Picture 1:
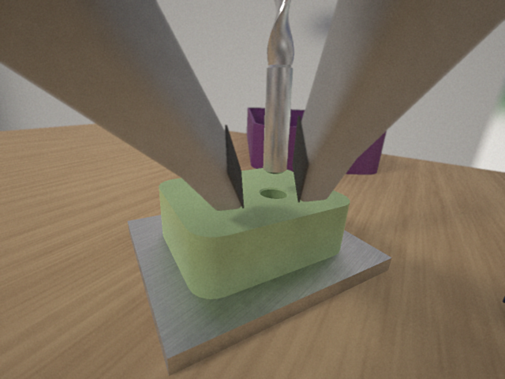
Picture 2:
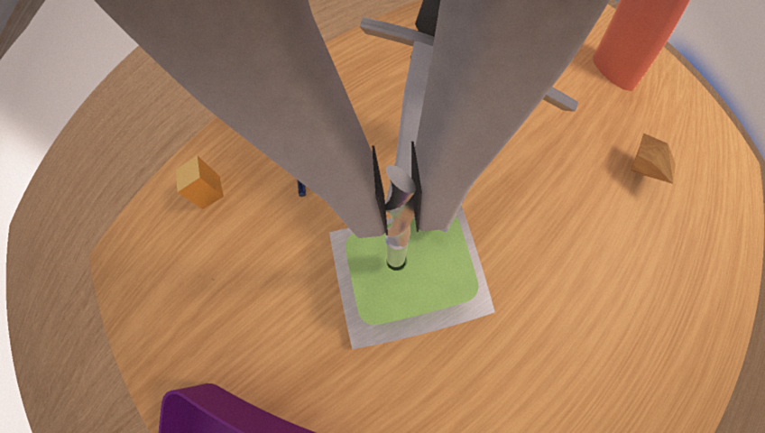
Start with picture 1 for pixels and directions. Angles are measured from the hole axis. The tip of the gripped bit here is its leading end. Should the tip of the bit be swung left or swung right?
It should be swung left.
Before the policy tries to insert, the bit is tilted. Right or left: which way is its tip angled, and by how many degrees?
Right, 2 degrees
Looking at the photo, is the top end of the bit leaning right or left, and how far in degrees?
Left, 2°
